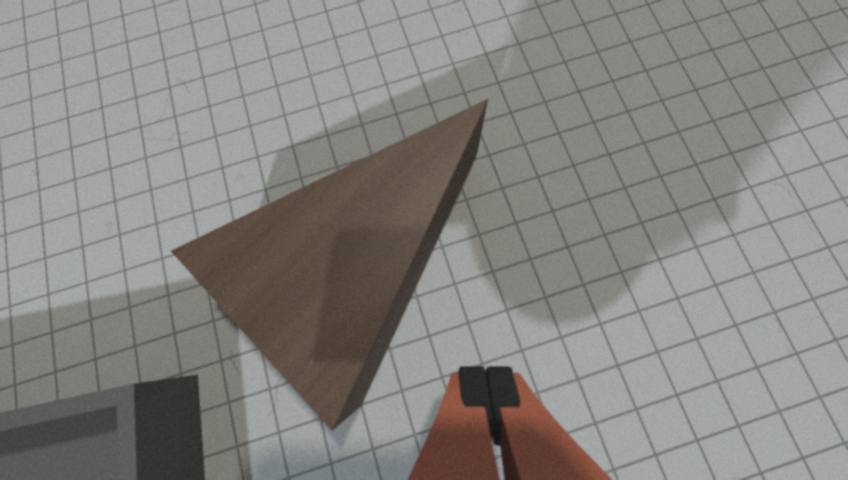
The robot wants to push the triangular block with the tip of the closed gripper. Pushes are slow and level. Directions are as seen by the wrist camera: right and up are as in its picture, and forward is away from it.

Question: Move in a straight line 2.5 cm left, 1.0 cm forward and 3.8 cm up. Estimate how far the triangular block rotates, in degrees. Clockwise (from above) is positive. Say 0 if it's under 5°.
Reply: -18

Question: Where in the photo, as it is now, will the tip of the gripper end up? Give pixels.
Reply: (377, 211)

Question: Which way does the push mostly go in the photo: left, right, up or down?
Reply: up

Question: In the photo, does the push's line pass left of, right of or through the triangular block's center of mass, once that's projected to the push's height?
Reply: Right of it

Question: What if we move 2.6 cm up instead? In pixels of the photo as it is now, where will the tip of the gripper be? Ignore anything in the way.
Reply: (484, 264)

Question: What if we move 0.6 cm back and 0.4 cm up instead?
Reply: (489, 368)
